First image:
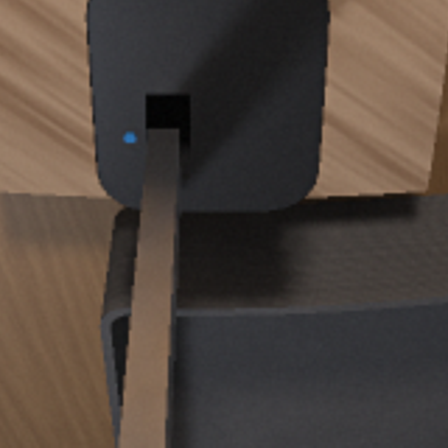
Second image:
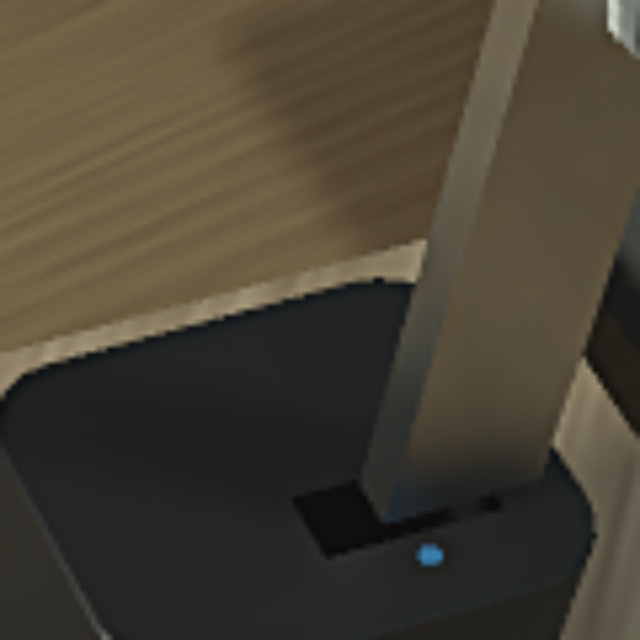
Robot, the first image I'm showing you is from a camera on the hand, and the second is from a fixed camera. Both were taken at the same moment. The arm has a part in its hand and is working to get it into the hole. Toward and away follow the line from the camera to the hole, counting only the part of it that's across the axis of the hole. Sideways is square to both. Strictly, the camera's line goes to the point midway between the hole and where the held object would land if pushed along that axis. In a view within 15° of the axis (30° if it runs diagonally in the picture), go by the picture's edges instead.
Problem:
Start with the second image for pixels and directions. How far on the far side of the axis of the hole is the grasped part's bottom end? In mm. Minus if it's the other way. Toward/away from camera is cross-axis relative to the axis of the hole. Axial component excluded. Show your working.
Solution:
The second image: tip at (448, 483), hole at (397, 503)
The first image: tip at (165, 165), hole at (168, 137)
Let g be the gap along the axis, d the offset away from the second image's camera, and s the offset to the right in the second image
s ≈ 3.9 mm
In the second image it looks 3.0 mm out along the axis: 0.63 g + 0.78 d - 0.01 s = 3.0
In the first image it looks -0.3 mm across the axis (right is positive): 0.81 d - 0.59 s = -0.3
Solving: g = 1.8 mm, d = 2.5 mm
=> +2.5
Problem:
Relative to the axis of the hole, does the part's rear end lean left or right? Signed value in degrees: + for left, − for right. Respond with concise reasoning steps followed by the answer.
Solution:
Tip at (448, 483)
50 mm back along its center line: (563, 114)
If it were straight, that would be at (563, 114)
The difference has a component of 0.0 px right
At about 12.63 px/mm, that's 0.0 / 12.63 = 0.0 mm
Its rear end leans asin(0.0 / 50) = 0° that way
=> 0
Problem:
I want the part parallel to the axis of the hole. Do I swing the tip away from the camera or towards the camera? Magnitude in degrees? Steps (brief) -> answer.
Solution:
If it were straight, the part would be seen about 40° from end-on
It's seen about 40° from end-on
Its rear end leans 40 - 40 = 0°
=> 0°
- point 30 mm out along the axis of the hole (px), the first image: (160, 259)
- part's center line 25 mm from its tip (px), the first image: (158, 266)
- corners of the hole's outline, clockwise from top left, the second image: (289, 498), (467, 449), (505, 508), (326, 559)
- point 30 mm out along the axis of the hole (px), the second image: (459, 293)
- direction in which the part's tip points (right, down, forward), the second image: [0.03, 0.64, 0.77]
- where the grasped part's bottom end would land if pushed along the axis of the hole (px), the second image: (445, 495)
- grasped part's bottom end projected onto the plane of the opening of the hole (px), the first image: (165, 158)
